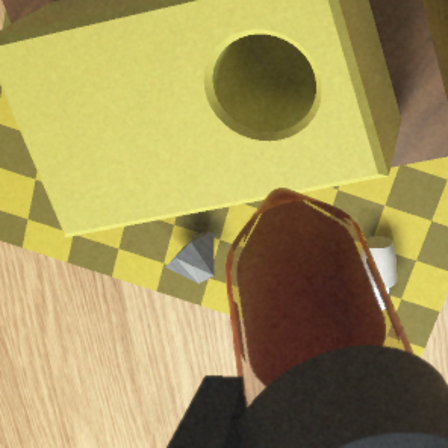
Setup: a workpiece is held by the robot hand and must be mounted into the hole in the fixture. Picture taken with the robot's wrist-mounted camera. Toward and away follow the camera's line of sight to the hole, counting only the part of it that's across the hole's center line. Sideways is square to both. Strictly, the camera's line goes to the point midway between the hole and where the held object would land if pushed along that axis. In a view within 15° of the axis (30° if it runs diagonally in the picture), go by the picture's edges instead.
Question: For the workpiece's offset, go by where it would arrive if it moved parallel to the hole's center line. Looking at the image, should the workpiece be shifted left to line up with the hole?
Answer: Yes
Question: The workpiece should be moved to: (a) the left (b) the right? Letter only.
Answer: a
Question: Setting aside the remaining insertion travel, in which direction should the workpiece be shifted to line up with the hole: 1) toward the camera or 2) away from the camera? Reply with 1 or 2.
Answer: 1
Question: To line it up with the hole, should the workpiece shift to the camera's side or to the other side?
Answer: the camera's side
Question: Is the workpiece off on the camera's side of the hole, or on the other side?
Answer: the other side
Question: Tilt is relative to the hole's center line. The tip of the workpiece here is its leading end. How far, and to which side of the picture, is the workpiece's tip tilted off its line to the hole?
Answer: 18° to the left
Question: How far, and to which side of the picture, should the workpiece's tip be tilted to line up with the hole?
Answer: 18° to the right
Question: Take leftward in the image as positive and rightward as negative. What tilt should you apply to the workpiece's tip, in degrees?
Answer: -18°
